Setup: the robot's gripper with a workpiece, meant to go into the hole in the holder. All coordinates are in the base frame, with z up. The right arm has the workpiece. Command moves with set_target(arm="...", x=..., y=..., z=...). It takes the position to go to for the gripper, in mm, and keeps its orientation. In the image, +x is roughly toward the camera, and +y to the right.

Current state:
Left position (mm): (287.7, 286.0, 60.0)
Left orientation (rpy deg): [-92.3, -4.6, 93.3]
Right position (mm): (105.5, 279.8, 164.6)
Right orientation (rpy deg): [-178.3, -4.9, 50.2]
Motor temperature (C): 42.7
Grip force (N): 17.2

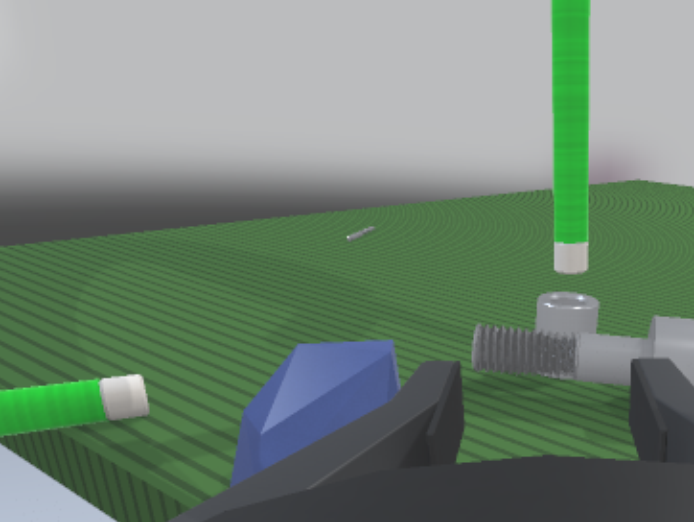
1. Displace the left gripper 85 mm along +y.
set_target(arm="left", x=287.7, y=371.0, z=60.0)
